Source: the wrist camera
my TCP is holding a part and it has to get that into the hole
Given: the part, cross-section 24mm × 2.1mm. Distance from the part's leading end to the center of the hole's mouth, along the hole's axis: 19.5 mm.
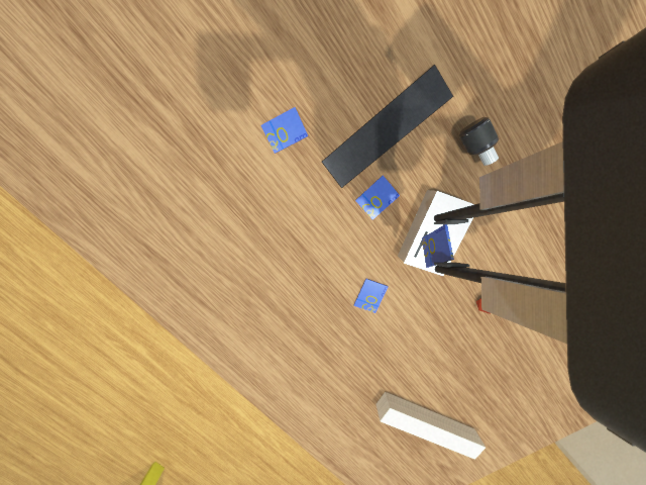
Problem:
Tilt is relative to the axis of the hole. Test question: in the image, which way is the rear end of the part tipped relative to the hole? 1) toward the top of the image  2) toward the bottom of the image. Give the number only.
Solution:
1

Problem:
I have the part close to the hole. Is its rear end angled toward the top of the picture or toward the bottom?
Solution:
Top
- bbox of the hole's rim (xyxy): [413, 231, 428, 257]

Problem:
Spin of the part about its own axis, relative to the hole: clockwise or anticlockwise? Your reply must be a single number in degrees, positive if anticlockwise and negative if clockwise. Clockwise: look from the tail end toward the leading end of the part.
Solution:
19

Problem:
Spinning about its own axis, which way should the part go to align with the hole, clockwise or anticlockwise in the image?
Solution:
It should go clockwise.
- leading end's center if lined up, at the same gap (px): [431, 251]
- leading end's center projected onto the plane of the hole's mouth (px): [415, 245]

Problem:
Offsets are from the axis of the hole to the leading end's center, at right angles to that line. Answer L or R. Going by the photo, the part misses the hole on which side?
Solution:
L

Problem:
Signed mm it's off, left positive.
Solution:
5 mm
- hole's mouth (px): [420, 244]
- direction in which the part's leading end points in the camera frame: [-0.07, 0.27, 0.96]
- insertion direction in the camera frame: [0.00, -0.26, 0.96]

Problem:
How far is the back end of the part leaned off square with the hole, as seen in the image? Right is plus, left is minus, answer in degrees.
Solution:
4°

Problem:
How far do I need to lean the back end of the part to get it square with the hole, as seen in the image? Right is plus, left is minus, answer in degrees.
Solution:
-4°
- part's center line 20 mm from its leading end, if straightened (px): [437, 261]
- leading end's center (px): [424, 252]
